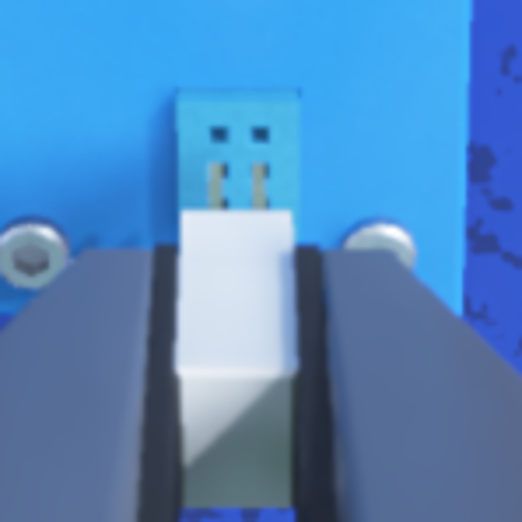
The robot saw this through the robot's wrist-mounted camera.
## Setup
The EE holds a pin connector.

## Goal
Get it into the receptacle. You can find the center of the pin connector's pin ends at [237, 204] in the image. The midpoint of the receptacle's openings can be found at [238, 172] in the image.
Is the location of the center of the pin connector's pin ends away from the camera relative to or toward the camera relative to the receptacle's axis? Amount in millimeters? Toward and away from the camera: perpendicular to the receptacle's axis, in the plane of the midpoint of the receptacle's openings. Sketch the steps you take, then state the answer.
Tip at [237, 204], receptacle at [238, 172]
Gap along the axis ≈ 4.7 mm
Pushed straight in, it lands at [238, 162]
Its miss has a component of 9.4 px toward the camera
Scale that way ≈ 13.99 px/mm
Offset = 9.4 / 13.99 = 0.7 mm
Answer: 0.7 mm toward
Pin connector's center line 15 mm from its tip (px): [237, 359]
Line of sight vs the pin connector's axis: 33°
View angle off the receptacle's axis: 32°
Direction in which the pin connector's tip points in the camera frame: [0.00, -0.34, 0.94]
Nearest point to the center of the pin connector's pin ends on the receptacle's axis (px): [237, 214]
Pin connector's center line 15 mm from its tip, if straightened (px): [232, 359]
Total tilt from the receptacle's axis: 1°
